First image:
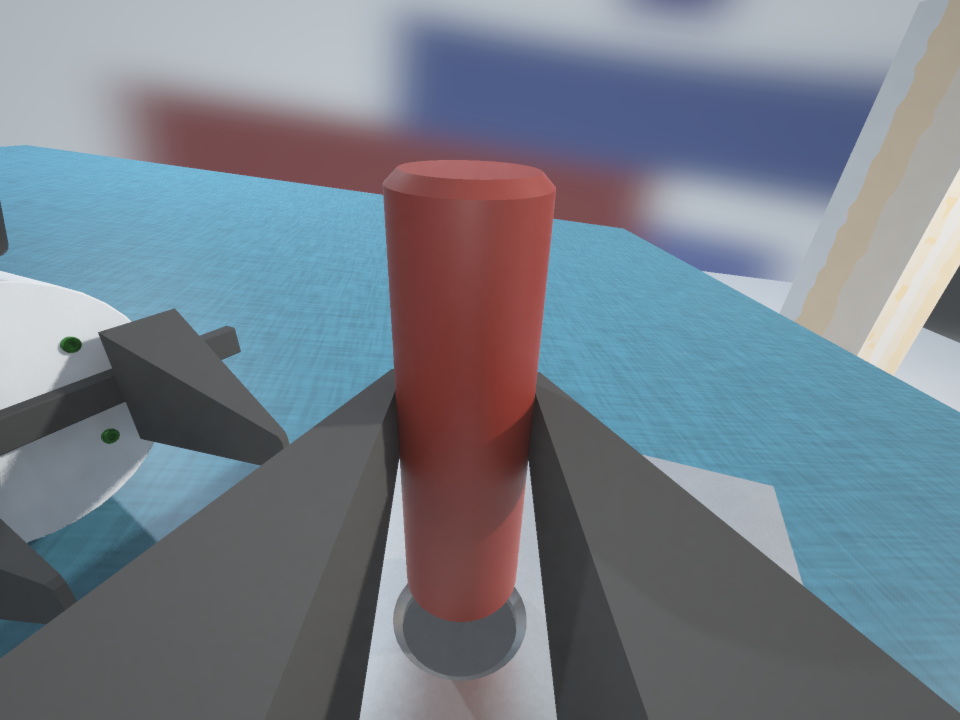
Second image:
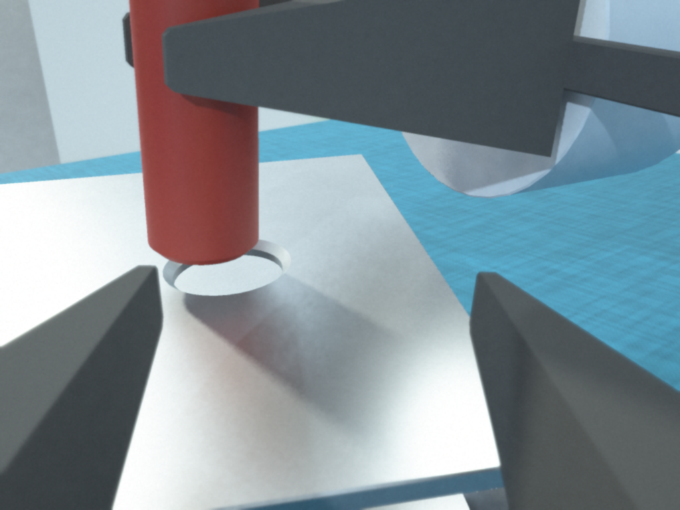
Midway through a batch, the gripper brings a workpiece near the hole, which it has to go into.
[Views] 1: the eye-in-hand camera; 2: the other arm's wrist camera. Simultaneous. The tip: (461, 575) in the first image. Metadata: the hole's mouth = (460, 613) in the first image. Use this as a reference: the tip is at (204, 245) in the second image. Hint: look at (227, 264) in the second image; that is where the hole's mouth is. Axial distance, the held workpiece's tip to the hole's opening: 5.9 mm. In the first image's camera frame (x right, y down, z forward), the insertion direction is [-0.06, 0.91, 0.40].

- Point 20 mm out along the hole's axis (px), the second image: (217, 181)
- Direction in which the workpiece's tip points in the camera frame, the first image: [-0.03, 0.88, 0.48]
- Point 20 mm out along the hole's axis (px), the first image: (464, 543)
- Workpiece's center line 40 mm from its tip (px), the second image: (197, 59)
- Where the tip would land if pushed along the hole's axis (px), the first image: (460, 594)
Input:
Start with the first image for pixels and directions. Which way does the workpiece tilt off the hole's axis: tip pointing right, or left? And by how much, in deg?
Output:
Right, 1°
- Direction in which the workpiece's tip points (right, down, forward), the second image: [-0.05, 0.91, 0.41]
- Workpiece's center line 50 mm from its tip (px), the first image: (465, 384)
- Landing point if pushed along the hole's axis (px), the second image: (207, 269)
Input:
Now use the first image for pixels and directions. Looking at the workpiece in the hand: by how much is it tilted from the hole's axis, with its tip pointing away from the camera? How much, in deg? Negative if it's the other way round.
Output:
5
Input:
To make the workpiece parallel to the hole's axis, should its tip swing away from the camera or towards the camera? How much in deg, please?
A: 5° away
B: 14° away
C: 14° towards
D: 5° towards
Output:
D
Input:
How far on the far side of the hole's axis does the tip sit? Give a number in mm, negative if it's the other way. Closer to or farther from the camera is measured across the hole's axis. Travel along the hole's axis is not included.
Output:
4.7
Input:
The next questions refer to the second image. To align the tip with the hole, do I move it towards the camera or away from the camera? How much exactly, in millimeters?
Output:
Away, 1.5 mm
